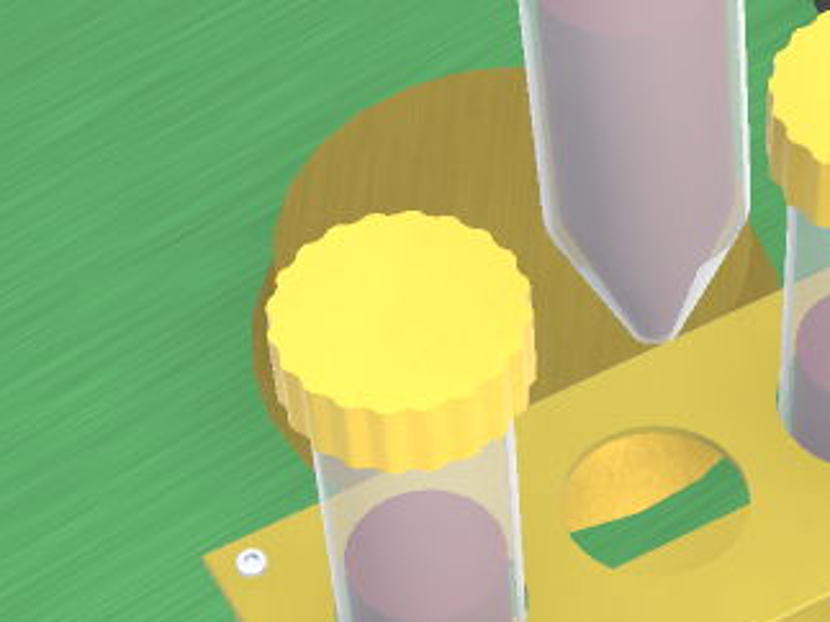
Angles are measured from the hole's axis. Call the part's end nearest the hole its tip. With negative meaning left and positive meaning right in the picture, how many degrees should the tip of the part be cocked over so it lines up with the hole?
-3°

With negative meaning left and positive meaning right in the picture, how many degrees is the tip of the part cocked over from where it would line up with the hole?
3°

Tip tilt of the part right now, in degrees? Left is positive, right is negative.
-3°
